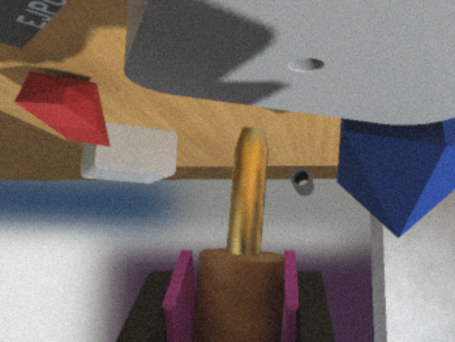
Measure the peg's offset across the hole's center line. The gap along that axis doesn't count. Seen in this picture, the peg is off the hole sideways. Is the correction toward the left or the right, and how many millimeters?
Toward the right, 9.4 mm
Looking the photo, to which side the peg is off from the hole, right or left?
Left
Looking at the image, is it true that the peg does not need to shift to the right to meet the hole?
No
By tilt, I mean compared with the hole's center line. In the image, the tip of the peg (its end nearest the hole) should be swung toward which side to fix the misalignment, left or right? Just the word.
left
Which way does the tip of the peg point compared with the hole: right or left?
Right
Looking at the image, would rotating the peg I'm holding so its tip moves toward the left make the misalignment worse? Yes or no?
No
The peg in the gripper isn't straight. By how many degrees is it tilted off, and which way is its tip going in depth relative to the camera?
5°, tip toward the camera
